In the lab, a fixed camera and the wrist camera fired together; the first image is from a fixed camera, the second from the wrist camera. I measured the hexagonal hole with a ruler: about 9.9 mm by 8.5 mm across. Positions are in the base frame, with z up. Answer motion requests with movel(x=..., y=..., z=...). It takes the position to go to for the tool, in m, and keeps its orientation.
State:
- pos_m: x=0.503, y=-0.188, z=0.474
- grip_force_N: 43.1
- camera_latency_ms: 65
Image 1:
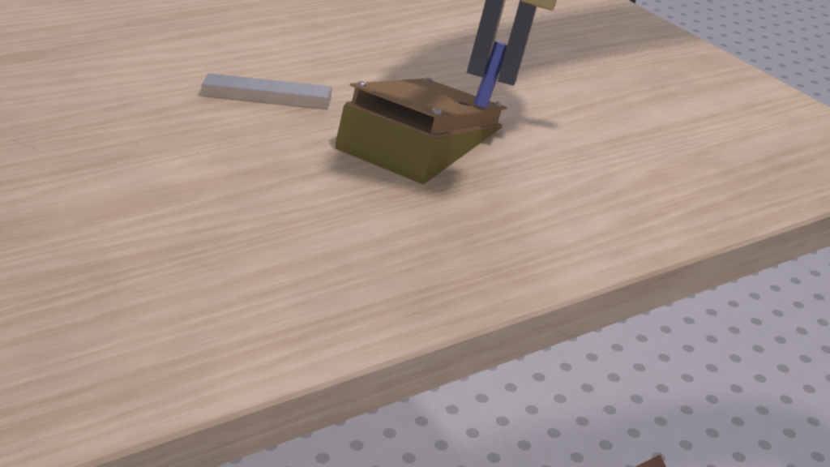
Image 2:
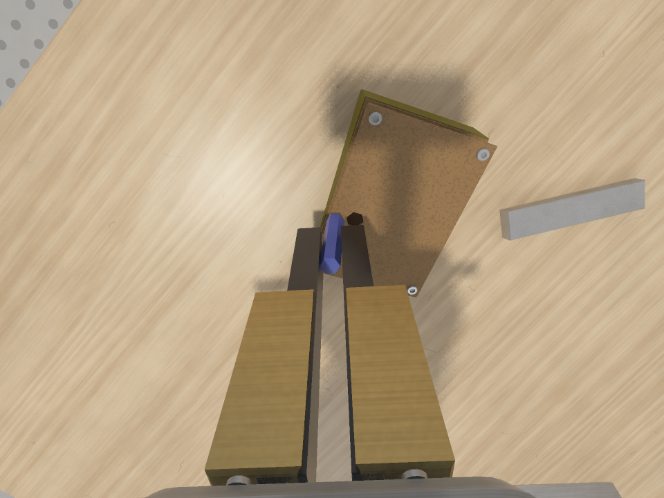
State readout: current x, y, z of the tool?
x=0.503, y=-0.188, z=0.474

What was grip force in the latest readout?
43.1 N
